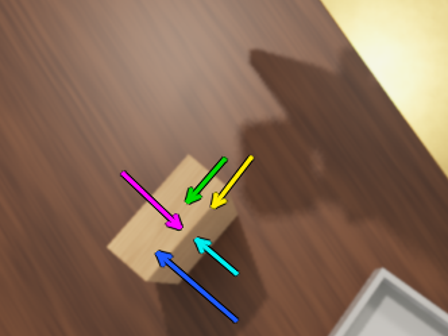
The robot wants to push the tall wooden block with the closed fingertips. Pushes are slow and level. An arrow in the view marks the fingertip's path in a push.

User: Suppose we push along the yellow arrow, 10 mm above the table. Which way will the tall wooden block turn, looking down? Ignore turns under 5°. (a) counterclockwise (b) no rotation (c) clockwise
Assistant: b
